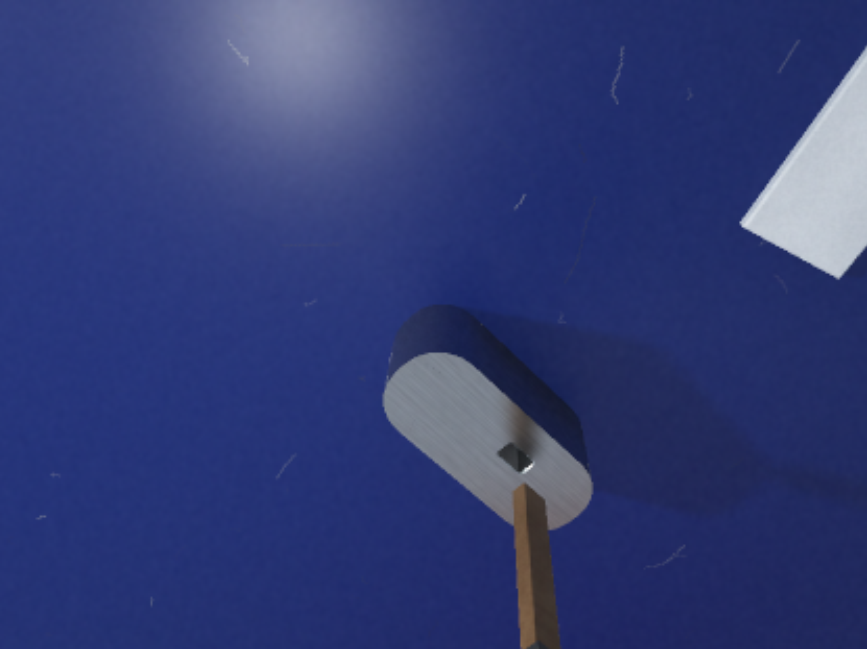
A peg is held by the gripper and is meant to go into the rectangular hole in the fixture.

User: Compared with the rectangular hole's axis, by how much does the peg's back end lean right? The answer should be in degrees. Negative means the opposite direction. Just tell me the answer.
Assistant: 0.0
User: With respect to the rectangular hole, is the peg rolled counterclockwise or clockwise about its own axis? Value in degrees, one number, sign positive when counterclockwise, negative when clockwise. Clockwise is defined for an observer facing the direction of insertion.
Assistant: 0.3
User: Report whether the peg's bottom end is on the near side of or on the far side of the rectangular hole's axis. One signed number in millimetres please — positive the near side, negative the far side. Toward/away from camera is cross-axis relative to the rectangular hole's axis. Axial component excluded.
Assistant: -3.9
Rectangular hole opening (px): (515, 458)
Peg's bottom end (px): (528, 495)
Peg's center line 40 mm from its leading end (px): (538, 614)
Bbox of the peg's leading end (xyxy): [511, 481, 546, 509]
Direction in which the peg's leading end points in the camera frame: [0.07, -0.59, 0.80]
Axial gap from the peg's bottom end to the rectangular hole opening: 10.2 mm
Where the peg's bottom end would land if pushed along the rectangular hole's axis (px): (526, 471)
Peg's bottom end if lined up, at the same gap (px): (516, 482)
